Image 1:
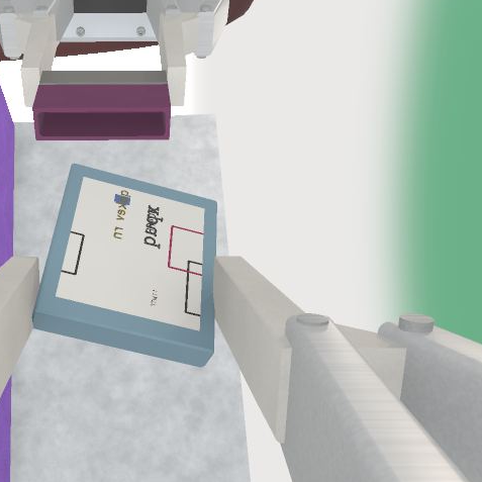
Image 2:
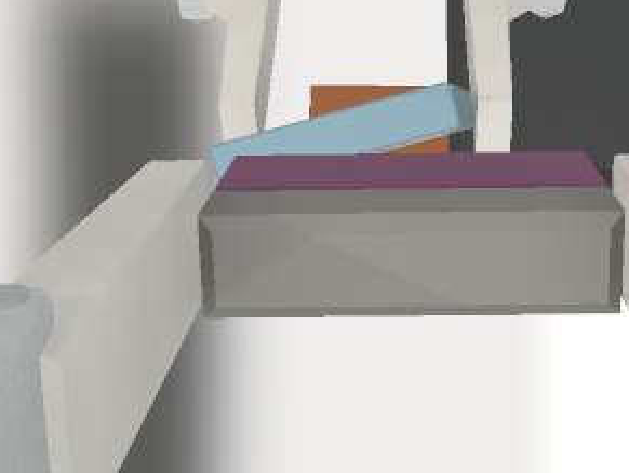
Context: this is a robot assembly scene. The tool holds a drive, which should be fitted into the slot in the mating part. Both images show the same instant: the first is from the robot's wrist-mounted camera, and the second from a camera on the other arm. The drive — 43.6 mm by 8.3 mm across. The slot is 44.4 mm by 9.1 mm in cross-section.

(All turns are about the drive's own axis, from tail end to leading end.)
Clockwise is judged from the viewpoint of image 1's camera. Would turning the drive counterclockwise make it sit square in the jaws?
Yes
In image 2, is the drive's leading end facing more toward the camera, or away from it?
Toward
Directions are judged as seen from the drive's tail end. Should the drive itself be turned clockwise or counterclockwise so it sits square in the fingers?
Counterclockwise
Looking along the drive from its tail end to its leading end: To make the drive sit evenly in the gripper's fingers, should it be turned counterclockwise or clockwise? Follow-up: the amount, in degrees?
Counterclockwise, 14 deg
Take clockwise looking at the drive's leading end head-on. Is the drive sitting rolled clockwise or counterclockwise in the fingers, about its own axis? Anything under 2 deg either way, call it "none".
Counterclockwise
